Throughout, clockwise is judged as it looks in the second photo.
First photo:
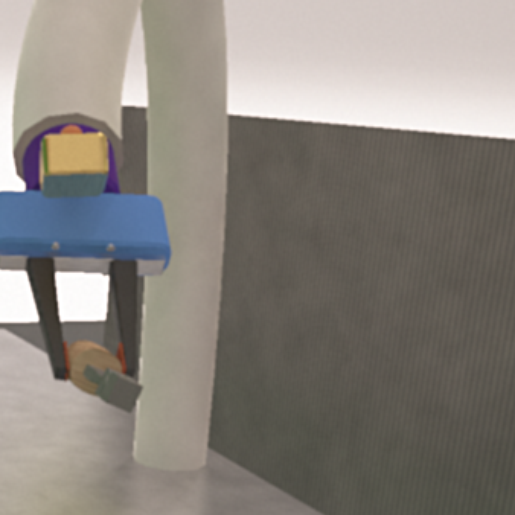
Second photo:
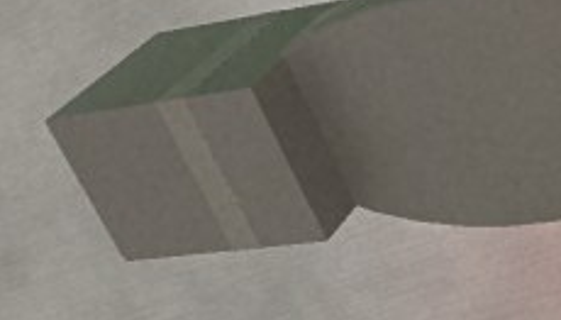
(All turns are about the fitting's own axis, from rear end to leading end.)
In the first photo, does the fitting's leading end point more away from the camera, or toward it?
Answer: Toward
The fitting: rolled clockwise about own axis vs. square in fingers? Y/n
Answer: No
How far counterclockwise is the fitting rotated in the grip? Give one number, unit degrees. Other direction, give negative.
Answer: 22
